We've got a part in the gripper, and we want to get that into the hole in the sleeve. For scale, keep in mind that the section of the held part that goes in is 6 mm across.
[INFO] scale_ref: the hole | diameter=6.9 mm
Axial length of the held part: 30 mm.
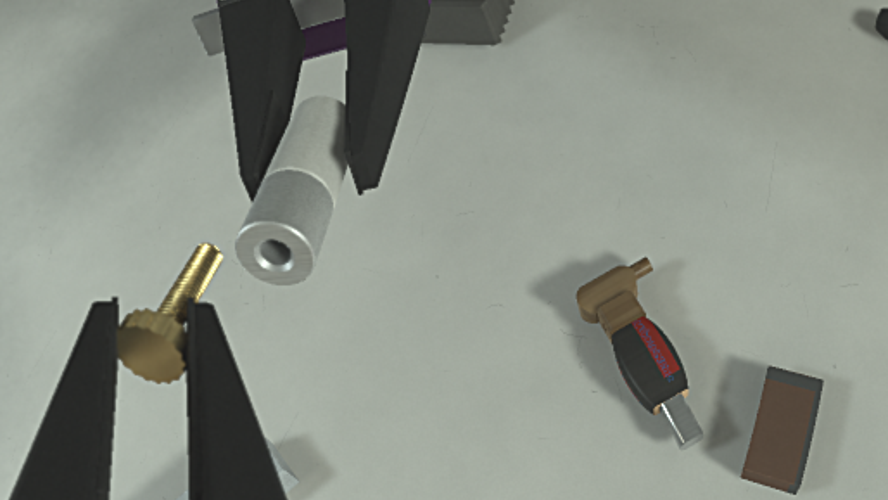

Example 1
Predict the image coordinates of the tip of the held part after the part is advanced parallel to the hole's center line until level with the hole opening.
(217, 236)
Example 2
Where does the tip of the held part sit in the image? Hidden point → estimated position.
(209, 253)
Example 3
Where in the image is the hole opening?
(274, 255)
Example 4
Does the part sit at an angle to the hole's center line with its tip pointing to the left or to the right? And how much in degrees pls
right, 3 deg
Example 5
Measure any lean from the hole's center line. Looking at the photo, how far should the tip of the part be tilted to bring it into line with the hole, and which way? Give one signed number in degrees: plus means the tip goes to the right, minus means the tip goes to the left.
-3°
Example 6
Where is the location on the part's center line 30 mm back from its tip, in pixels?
(147, 355)
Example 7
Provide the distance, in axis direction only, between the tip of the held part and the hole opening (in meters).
0.0055 m
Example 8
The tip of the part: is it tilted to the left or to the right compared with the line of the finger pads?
right
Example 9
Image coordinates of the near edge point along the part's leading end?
(213, 244)
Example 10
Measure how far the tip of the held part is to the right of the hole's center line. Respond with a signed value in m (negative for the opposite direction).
-0.0122
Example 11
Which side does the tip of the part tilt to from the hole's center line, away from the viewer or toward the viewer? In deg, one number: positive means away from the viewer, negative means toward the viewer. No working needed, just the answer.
1
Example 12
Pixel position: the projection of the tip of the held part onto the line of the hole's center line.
(267, 273)
